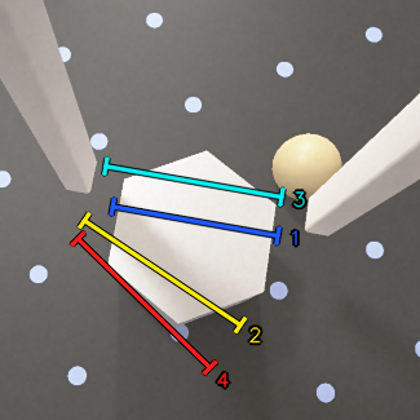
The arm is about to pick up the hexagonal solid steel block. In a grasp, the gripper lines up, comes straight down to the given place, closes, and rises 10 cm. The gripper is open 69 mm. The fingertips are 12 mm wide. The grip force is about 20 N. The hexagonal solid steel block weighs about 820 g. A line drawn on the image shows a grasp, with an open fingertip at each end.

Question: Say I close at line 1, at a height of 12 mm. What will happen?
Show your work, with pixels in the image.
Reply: Open fingertips: [112, 206] and [277, 235]
Way in: clear.
The fingers overlap it by 31 mm from their tips.
Width at the pads: 52 mm
Once gripped, the pads press on it head-on.
Weight: about 820 g
Center of mass: [188, 247], 14 mm horizontally from the middle of where it's gripped
The pads can hold that.
Answer: It's held firmly, and lifts cleanly.
